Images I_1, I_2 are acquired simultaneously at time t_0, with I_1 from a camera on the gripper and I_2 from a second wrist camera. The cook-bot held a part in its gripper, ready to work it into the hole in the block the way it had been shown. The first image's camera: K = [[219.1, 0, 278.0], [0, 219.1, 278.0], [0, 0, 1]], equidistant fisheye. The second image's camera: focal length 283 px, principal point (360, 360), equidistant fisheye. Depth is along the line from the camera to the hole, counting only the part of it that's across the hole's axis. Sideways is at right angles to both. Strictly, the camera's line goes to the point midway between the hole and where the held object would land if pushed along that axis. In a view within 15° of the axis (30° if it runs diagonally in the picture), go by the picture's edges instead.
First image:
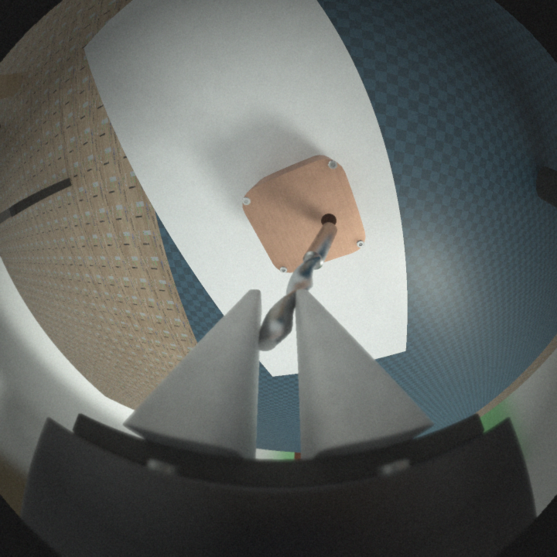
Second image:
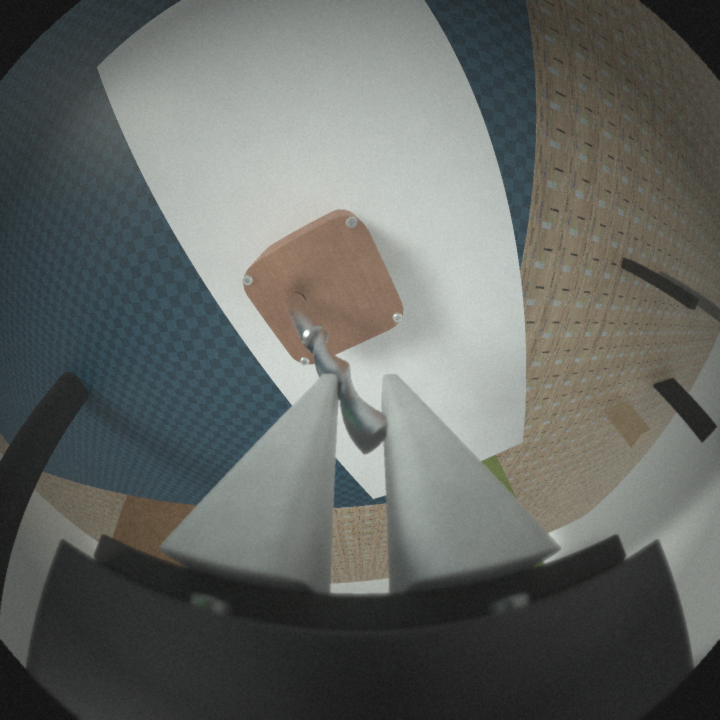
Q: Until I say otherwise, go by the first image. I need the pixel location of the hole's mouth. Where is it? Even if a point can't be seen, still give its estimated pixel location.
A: (328, 220)
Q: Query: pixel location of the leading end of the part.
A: (329, 229)
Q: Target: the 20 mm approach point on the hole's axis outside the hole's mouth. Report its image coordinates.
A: (332, 233)
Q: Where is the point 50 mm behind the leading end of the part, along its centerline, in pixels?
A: (307, 271)
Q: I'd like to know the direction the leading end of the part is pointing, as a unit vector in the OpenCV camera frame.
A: [0.39, -0.55, 0.74]
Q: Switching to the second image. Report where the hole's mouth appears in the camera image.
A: (296, 301)
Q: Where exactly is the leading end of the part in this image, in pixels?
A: (294, 302)
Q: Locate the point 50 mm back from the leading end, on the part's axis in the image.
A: (322, 350)
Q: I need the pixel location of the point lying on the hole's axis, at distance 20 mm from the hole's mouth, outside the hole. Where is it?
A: (292, 318)
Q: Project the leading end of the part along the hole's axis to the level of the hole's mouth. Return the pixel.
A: (295, 296)
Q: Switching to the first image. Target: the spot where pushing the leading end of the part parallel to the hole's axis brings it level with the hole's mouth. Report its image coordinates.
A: (328, 225)
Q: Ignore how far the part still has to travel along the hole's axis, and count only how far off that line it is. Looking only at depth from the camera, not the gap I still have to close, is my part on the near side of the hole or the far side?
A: It's on the far side.
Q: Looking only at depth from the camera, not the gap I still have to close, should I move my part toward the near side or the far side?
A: Toward the near side.
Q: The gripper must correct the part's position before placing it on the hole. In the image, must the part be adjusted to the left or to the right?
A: To the right
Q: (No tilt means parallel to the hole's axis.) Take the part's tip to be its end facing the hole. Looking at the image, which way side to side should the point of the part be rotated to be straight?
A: Left
